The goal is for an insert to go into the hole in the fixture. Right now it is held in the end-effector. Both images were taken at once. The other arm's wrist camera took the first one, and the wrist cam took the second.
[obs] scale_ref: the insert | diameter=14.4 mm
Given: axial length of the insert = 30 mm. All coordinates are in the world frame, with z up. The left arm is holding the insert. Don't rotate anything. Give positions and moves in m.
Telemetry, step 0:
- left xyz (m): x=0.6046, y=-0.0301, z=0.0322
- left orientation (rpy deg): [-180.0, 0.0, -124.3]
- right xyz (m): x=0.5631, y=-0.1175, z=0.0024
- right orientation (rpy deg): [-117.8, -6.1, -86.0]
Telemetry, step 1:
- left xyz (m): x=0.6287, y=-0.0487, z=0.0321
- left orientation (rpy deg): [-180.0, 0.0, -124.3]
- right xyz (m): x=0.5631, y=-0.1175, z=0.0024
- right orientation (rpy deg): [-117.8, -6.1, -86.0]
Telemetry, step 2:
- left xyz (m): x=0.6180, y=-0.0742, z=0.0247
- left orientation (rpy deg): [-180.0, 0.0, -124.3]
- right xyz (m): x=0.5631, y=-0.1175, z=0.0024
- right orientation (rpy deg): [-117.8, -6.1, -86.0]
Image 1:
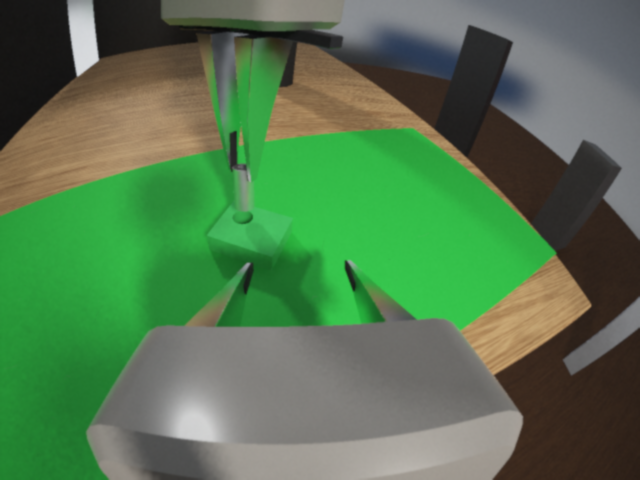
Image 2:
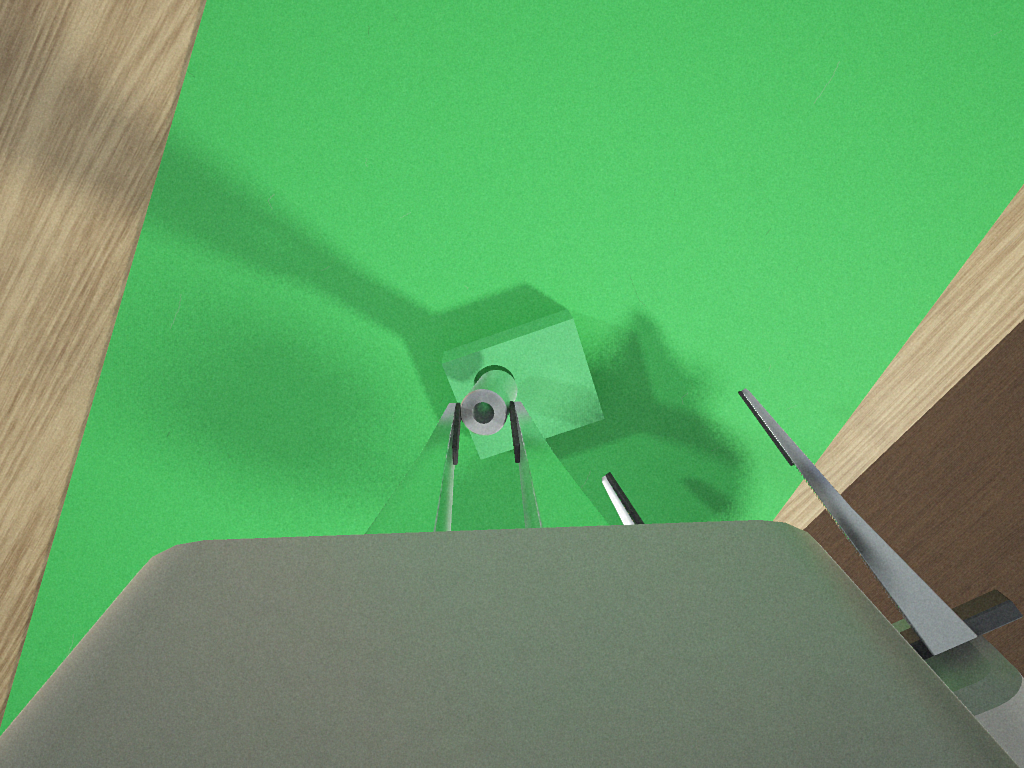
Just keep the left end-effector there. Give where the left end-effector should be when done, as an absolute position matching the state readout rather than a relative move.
x=0.6180, y=-0.0742, z=0.0247
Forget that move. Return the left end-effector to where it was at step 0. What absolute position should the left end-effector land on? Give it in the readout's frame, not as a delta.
x=0.6046, y=-0.0301, z=0.0322
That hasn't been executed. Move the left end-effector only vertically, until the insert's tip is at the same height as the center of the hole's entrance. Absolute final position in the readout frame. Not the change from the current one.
x=0.6180, y=-0.0742, z=0.0154
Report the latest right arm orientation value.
[-117.8, -6.1, -86.0]
